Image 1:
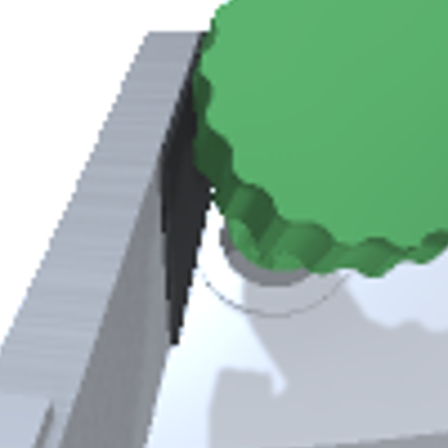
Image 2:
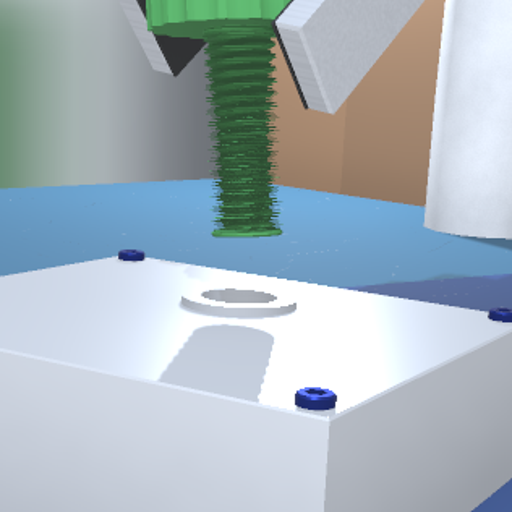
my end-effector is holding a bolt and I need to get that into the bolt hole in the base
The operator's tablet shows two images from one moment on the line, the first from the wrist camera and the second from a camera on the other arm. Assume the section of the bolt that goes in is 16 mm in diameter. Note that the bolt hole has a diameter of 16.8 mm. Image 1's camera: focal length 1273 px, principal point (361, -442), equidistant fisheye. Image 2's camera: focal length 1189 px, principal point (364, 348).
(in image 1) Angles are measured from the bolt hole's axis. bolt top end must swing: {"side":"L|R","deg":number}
{"side":"L","deg":7}

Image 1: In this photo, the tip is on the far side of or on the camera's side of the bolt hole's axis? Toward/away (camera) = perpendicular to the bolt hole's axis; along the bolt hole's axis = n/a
Camera's side

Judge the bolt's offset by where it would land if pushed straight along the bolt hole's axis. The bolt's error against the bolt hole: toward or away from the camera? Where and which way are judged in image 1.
Toward
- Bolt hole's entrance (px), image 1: (273, 237)
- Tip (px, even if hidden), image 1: (278, 223)
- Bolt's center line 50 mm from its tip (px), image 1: (360, 105)
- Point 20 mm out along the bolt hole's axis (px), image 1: (281, 199)
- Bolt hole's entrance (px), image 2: (239, 296)
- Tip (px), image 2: (247, 235)
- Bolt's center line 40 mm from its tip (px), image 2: (239, 47)
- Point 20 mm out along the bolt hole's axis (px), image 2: (243, 204)
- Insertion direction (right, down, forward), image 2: [-0.07, 0.97, 0.23]
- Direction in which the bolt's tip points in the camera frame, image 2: [0.02, 0.99, 0.15]
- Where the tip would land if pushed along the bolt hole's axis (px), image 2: (244, 295)
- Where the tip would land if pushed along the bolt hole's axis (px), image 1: (273, 247)

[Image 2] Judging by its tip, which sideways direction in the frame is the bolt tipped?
Right

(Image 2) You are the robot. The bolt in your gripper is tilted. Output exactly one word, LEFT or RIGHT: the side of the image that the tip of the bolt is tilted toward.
RIGHT
